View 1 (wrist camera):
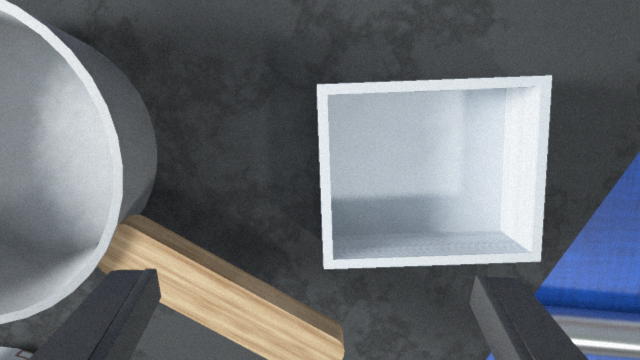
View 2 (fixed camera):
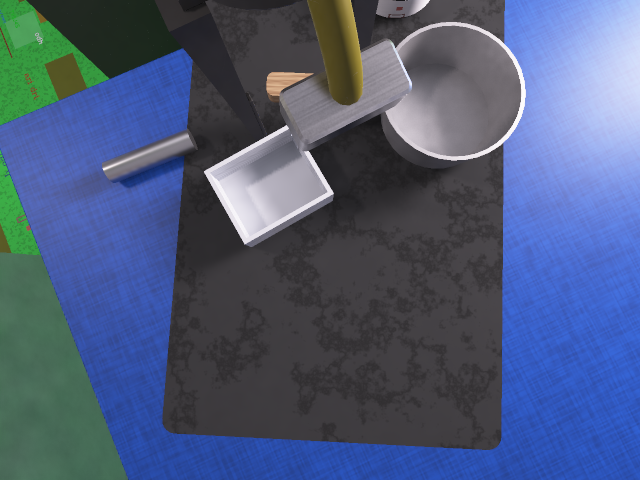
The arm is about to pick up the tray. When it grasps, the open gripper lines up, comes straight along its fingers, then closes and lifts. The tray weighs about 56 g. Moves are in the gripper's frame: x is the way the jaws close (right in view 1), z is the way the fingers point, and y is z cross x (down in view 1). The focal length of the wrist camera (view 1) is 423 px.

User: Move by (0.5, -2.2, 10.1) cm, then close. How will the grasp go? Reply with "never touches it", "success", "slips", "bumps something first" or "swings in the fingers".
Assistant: bumps something first
